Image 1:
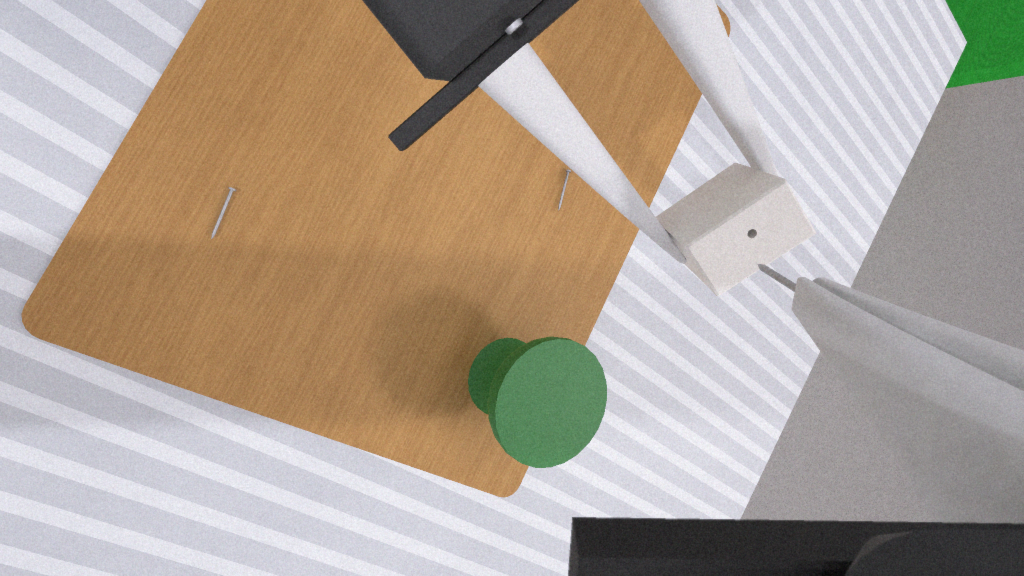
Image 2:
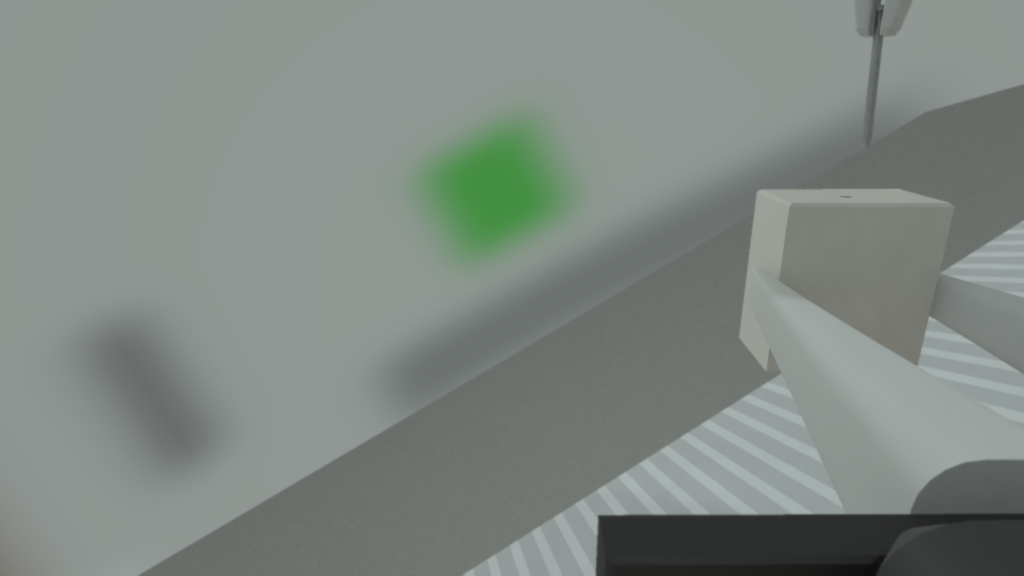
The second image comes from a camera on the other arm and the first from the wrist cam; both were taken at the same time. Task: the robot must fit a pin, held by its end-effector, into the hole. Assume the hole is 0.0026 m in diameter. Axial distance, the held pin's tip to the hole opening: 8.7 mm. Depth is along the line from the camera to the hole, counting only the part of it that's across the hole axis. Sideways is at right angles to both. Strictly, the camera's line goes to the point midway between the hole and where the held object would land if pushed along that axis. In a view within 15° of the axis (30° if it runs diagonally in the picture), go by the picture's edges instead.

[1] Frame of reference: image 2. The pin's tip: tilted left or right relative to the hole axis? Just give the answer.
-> Right

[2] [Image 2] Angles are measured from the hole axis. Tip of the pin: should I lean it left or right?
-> Left.

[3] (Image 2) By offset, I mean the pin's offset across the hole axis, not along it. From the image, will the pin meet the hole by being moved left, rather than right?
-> Yes

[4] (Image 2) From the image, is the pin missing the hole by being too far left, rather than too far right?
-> No

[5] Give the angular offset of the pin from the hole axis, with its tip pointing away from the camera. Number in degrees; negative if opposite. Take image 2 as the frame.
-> -1

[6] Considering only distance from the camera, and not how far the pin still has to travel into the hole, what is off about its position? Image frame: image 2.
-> It is too far from the camera

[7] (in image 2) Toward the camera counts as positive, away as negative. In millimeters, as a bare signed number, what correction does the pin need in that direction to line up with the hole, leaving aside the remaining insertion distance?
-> 6.1
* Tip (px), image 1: (758, 264)
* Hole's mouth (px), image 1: (752, 233)
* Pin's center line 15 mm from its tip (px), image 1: (786, 282)
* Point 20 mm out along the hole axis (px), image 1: (784, 253)
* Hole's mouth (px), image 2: (846, 196)
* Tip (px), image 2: (865, 152)
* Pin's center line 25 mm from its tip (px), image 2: (879, 26)
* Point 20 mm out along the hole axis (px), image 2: (863, 97)
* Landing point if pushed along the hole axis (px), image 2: (858, 193)
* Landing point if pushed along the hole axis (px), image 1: (745, 255)

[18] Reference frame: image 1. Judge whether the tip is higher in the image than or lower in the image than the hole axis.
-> Lower
